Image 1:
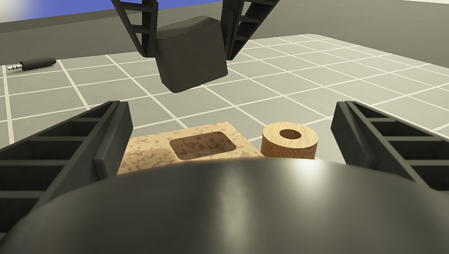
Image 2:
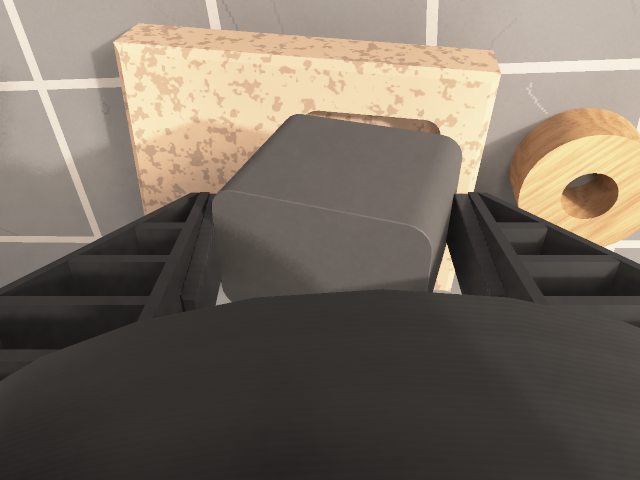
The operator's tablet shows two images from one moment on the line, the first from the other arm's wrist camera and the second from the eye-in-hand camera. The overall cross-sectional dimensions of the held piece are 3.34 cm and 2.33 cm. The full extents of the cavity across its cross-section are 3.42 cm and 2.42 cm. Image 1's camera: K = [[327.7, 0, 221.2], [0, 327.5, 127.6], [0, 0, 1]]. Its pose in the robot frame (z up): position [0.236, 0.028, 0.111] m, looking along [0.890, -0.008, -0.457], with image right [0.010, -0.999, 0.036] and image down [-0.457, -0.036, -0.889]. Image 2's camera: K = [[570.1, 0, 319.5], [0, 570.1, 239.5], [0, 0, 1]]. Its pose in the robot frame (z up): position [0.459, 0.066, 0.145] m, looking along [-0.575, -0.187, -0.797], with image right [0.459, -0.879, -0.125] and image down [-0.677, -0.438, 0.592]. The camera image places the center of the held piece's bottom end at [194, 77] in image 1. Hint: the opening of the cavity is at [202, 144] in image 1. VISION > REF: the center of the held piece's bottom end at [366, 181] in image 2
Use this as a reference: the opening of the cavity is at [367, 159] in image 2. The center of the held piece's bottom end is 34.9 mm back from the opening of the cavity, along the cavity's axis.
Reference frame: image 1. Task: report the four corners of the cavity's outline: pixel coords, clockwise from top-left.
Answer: [167, 140], [221, 130], [239, 149], [180, 161]
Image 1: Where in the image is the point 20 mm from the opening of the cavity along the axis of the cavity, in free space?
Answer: [203, 112]
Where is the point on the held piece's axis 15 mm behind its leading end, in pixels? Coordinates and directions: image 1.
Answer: [189, 51]
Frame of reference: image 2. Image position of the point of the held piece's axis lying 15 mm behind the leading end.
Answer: [342, 224]
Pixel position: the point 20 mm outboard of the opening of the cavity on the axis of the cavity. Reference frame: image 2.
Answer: [361, 202]
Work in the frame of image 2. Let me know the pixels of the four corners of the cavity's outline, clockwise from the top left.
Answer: [300, 109], [443, 121], [428, 206], [299, 193]
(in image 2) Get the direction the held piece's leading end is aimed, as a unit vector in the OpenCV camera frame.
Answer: [0.33, -0.56, 0.76]
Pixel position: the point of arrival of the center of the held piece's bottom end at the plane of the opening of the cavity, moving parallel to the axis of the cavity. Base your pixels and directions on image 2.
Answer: [375, 106]
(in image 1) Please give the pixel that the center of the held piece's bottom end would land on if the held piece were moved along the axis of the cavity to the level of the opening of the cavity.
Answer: [194, 133]
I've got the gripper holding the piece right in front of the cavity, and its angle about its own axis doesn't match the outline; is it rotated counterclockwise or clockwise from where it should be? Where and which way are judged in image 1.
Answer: It's rotated 2° counterclockwise from where it should be.
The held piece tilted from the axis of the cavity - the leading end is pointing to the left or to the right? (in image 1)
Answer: right
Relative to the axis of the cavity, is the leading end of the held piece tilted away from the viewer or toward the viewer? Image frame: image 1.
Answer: away
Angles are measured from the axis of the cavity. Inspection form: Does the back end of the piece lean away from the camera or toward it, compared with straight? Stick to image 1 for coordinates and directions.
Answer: The back end leans 5° toward the camera.
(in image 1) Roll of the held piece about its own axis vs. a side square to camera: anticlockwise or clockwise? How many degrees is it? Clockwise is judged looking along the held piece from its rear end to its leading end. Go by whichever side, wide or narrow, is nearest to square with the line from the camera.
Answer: 18 deg anticlockwise
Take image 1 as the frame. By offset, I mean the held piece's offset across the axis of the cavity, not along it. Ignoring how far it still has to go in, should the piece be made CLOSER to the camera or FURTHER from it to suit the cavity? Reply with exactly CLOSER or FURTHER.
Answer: CLOSER
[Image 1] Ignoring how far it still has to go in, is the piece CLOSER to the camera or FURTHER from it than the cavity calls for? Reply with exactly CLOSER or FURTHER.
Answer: FURTHER
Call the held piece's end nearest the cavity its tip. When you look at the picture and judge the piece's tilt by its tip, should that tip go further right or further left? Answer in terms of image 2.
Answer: The tip should go further left.
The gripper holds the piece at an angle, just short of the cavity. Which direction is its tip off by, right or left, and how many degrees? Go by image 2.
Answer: Right, 12 degrees
